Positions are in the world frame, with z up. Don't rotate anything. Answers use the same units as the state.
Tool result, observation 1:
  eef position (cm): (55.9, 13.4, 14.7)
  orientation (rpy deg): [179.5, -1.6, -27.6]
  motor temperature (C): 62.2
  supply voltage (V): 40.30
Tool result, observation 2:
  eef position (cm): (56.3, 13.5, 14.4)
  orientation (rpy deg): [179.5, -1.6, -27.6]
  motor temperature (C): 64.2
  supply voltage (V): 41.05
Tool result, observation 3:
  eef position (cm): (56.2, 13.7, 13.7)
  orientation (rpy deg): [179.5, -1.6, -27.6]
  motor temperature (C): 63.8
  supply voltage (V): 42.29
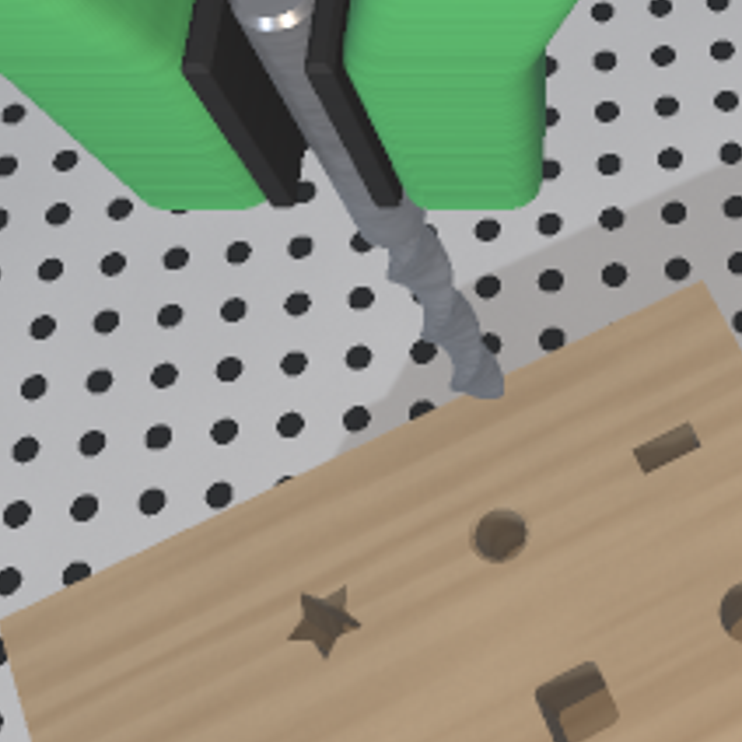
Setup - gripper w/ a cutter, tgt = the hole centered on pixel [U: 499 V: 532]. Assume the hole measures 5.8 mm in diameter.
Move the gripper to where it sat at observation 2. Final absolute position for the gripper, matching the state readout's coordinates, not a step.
(56.3, 13.5, 14.4)

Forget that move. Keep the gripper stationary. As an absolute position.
(56.2, 13.7, 13.7)
